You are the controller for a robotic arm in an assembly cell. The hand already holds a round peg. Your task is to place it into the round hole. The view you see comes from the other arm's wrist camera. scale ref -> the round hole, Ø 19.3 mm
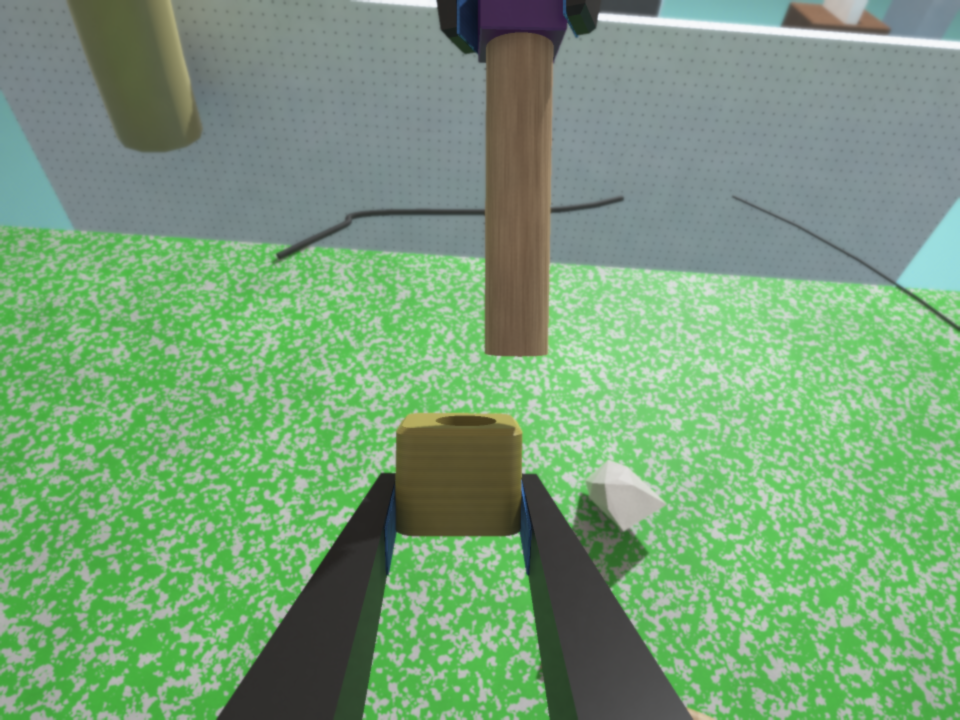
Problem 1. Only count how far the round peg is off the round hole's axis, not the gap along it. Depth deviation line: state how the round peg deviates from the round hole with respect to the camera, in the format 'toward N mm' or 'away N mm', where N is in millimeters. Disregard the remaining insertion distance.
toward 7 mm
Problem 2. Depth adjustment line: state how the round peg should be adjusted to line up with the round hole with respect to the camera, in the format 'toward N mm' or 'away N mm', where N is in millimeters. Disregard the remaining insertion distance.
away 7 mm
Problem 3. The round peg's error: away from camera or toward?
Toward the camera.
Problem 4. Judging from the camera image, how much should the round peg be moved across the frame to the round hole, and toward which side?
15 mm toward the left
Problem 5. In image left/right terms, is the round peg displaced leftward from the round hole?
No
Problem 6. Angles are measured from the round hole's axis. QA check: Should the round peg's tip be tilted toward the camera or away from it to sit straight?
The tip should be tilted 2° toward the camera.
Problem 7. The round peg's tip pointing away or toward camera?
away
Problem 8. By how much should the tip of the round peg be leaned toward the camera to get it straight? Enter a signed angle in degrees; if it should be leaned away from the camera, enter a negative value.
2°
